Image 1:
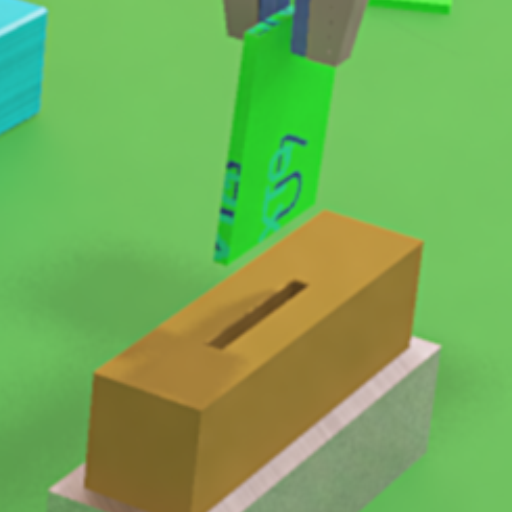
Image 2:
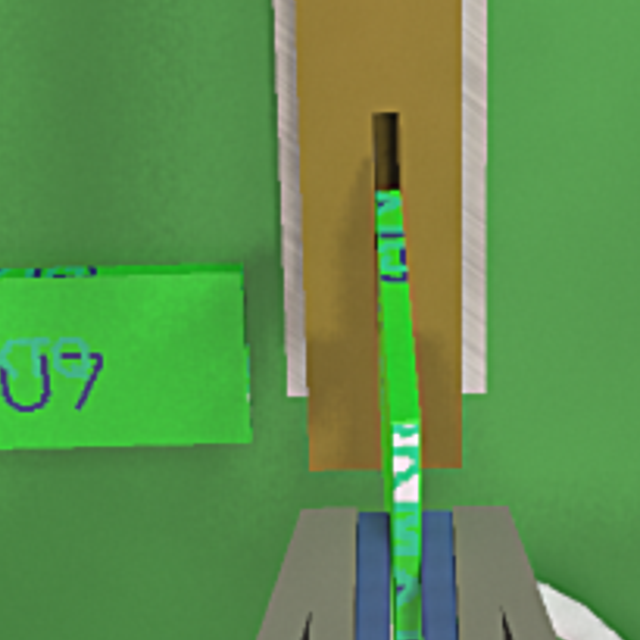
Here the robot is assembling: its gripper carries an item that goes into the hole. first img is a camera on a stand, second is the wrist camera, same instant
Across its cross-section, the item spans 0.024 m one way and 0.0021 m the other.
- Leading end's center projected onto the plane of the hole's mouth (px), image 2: (389, 236)
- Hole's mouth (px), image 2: (387, 226)

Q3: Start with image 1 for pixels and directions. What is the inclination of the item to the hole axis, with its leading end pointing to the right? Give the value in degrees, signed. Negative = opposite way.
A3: -1.9
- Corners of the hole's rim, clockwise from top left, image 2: (372, 114), (398, 113), (401, 334), (376, 334)
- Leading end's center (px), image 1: (265, 233)
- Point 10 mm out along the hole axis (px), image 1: (265, 244)
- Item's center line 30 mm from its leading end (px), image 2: (405, 543)

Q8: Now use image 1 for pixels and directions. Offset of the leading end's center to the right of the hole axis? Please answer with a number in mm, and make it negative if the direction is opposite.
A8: -0.2
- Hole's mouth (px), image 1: (258, 313)
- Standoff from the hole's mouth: 12.1 mm
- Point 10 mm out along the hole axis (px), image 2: (387, 284)
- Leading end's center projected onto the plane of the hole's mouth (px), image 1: (256, 316)
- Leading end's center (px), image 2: (389, 307)
